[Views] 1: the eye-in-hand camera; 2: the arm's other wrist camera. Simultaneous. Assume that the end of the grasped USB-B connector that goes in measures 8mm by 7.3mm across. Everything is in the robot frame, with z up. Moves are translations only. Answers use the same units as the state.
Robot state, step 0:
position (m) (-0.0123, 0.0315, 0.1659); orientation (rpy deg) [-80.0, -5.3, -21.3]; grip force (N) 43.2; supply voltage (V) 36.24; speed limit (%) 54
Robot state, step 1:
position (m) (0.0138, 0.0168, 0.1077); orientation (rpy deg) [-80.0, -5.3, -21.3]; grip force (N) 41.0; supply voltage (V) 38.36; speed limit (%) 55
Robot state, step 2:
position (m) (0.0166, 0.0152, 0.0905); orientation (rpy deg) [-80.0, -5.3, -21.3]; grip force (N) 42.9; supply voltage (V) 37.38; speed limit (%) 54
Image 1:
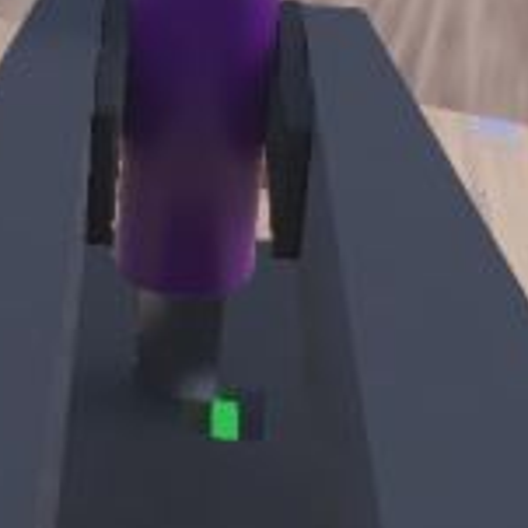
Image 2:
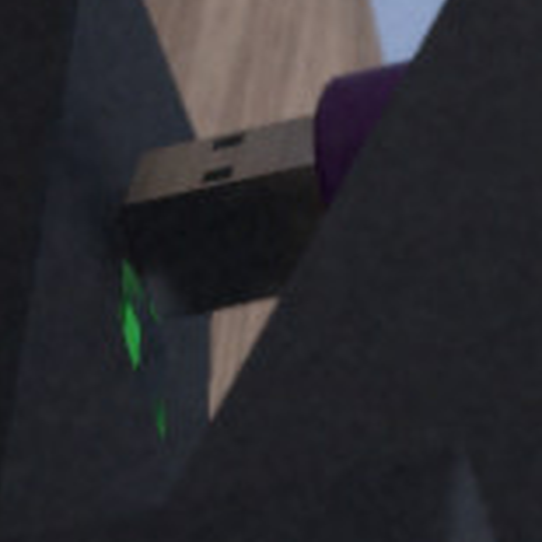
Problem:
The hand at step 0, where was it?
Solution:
(-0.0123, 0.0315, 0.1659)
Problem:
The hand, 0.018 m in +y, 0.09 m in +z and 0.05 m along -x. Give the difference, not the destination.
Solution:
(-0.0500, 0.0180, 0.0900)
